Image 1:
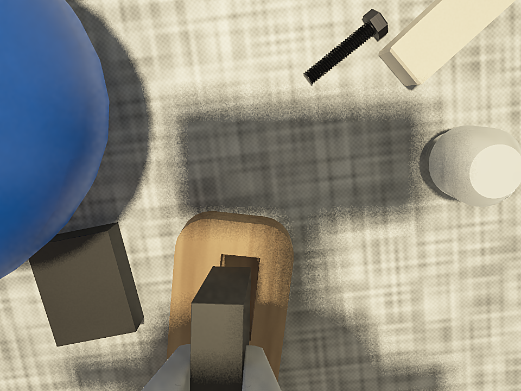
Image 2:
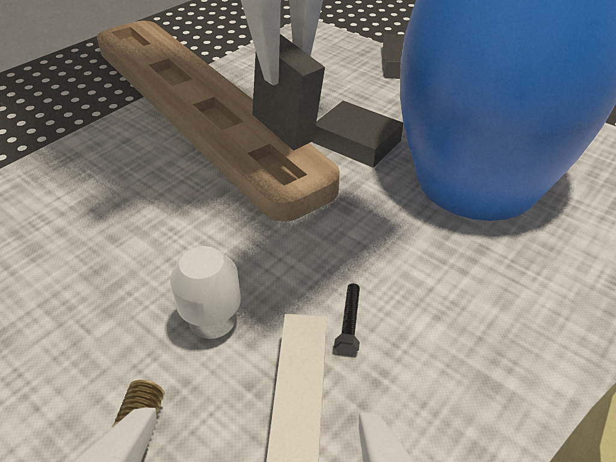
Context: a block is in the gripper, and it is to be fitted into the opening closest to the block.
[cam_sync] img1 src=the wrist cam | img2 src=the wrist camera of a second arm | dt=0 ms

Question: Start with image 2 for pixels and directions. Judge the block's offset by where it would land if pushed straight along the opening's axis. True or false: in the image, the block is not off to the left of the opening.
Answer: True

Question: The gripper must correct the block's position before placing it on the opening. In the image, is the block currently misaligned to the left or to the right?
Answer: To the right

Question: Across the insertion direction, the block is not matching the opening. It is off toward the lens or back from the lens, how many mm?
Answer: Toward the lens, 3 mm.

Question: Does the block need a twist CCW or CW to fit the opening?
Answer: It needs a 5° twist CW.

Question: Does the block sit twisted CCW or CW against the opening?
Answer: It sits twisted 5° CCW.

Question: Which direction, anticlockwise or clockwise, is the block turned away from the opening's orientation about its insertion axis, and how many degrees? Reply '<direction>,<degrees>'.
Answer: anticlockwise,5

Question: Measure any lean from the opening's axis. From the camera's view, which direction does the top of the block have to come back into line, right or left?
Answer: Left

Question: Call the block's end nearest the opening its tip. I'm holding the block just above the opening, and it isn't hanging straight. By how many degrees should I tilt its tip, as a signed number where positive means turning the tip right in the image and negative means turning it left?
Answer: 6°

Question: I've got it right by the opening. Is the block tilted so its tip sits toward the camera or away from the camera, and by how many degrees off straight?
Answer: Tip away from the camera, 6°

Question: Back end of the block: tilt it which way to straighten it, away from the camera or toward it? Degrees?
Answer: Away from the camera, 6°

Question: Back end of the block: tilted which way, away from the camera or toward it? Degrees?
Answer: Toward the camera, 6°
